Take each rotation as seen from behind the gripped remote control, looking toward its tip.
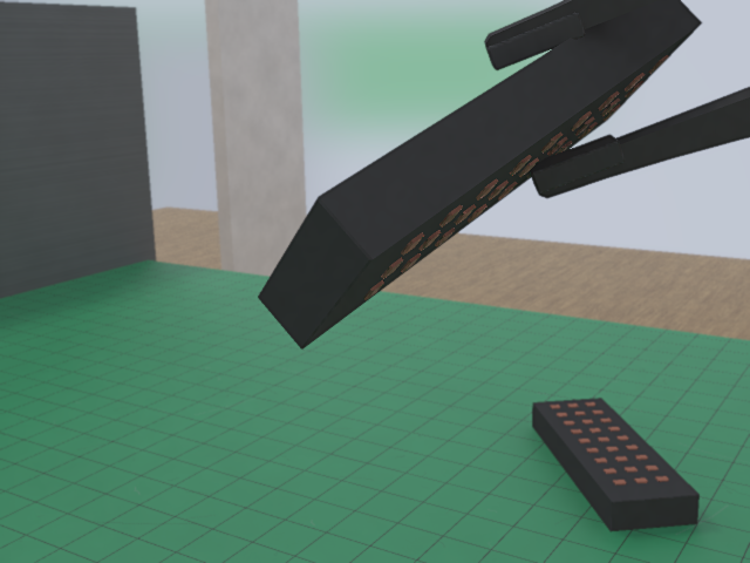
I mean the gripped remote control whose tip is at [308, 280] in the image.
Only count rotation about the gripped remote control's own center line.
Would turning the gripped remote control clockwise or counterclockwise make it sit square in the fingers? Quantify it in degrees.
30 degrees counterclockwise
